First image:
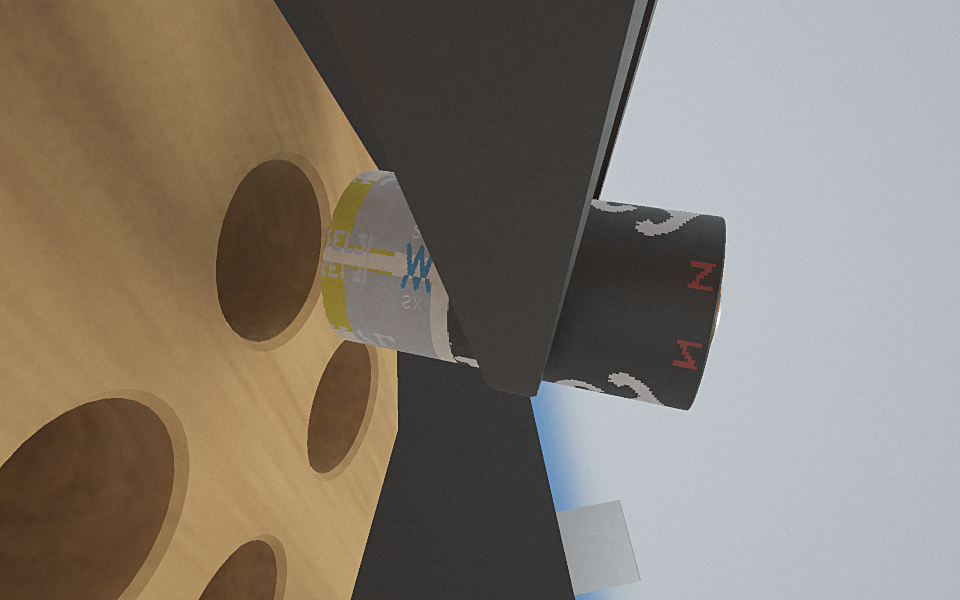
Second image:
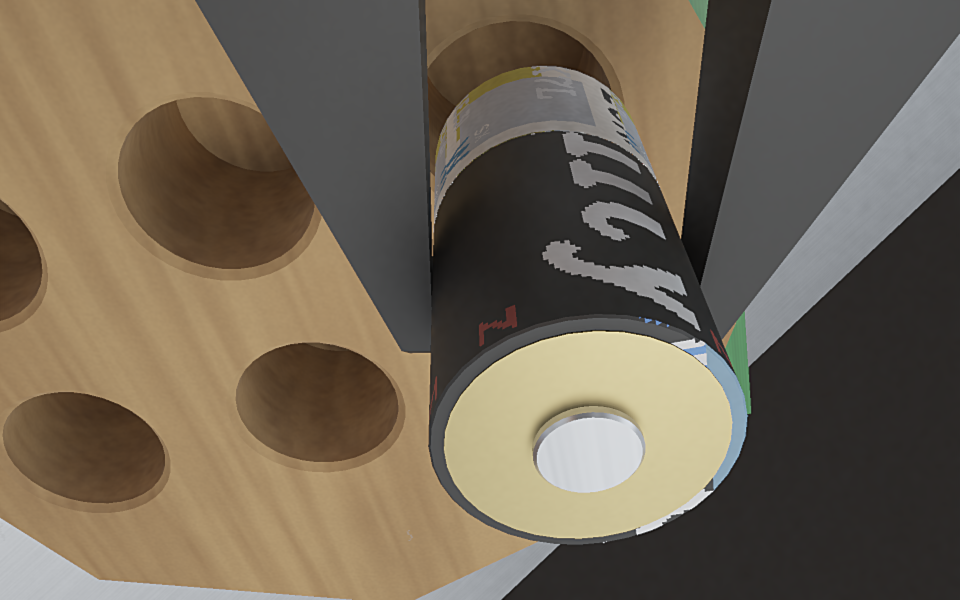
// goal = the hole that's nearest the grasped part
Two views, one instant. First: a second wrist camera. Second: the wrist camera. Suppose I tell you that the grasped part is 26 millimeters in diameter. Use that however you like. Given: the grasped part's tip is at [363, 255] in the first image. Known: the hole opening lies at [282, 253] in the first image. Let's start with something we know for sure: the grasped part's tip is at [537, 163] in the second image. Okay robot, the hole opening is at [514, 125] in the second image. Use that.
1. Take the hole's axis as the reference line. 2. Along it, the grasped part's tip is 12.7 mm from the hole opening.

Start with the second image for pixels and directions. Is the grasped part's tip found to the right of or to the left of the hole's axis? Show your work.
Tip at [537, 163], hole at [514, 125]
Gap along the axis ≈ 12.7 mm
Pushed straight in, it lands at [529, 121]
Its miss has a component of 16.2 px to the right
Scale that way ≈ 7.21 px/mm
Offset = 16.2 / 7.21 = 2.2 mm
Final answer: Right
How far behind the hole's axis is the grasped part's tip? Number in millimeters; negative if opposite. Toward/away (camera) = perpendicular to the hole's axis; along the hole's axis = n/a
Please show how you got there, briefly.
The second image: tip at [537, 163], hole at [514, 125]
The first image: tip at [363, 255], hole at [282, 253]
Let g be the gap along the axis, d the offset away from the second image's camera, and s the offset to the right in the second image
s ≈ 2.2 mm
In the second image it looks 5.2 mm out along the axis: 0.42 g + 0.91 d - 0.02 s = 5.2
In the first image it looks 11.6 mm out along the axis: 0.85 g + 0.38 d + 0.36 s = 11.6
Solving: g = 12.8 mm, d = -0.1 mm
Final answer: -0.1
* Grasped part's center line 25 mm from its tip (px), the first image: [523, 283]
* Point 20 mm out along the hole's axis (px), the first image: [402, 274]
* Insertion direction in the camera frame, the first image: [-0.96, -0.17, 0.24]
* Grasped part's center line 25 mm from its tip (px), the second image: [556, 273]
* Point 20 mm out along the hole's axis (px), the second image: [524, 195]
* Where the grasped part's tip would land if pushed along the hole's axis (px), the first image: [289, 243]
